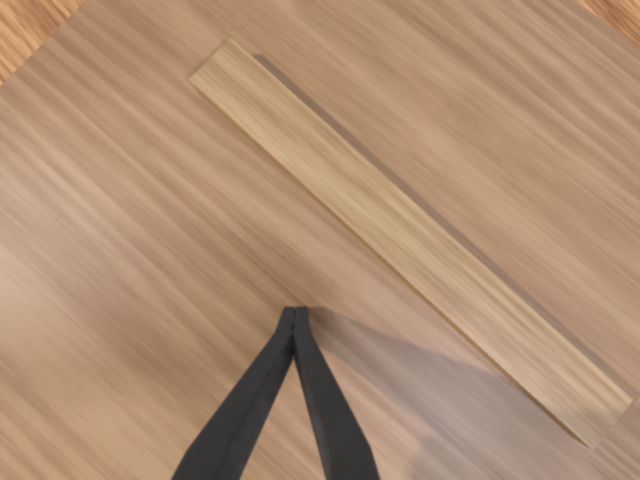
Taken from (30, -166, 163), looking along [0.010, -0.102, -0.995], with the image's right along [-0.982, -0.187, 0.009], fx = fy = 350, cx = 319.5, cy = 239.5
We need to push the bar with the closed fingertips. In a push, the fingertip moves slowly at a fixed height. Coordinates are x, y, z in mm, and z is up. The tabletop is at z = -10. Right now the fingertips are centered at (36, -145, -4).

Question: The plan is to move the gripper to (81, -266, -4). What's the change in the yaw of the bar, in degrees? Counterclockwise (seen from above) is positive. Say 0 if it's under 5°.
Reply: -13

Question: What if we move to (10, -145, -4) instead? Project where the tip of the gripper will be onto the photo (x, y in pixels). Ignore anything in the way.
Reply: (350, 329)

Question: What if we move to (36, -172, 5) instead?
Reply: (306, 260)

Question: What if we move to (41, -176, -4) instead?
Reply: (297, 251)
